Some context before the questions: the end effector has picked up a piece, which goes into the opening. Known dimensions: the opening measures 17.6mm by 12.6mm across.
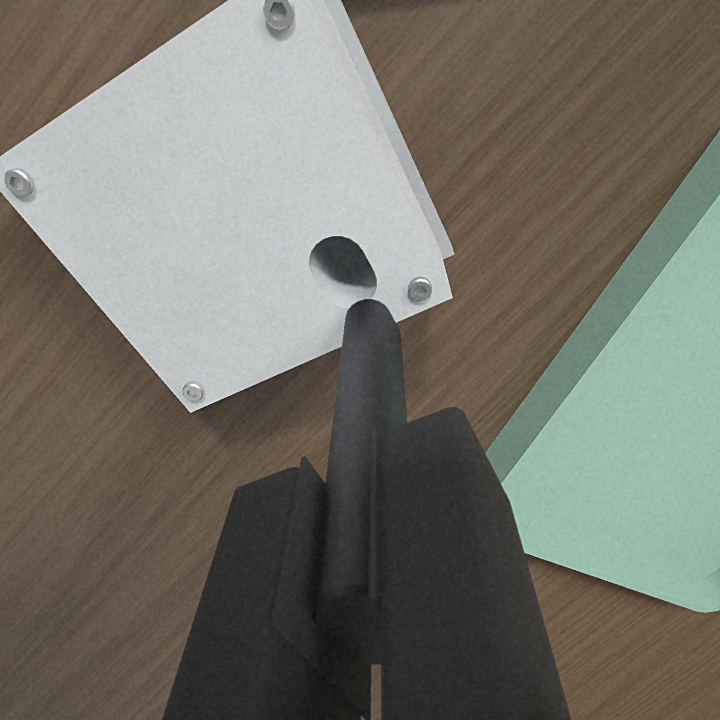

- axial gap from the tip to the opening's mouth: 0.2 mm
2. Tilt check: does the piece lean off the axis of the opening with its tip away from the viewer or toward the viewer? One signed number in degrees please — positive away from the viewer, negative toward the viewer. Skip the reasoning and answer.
0
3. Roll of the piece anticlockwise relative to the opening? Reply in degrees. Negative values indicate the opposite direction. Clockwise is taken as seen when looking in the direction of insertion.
0
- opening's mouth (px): [343, 273]
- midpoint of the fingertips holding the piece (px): [372, 492]
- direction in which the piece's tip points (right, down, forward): [0.02, -0.52, 0.85]
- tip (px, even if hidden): [373, 327]
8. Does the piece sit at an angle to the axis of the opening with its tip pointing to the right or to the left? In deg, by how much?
left, 1 degree
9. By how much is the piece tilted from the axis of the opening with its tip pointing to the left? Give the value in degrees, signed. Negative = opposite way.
1
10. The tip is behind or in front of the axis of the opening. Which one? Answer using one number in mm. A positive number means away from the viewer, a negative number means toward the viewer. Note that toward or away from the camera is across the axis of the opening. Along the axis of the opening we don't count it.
12.5
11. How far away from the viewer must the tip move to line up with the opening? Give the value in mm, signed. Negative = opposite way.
-12.5
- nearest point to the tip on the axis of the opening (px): [343, 273]
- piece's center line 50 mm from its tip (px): [370, 483]
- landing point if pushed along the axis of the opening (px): [373, 326]
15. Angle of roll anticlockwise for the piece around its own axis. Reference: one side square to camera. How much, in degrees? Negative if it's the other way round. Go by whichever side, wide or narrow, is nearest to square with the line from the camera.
28
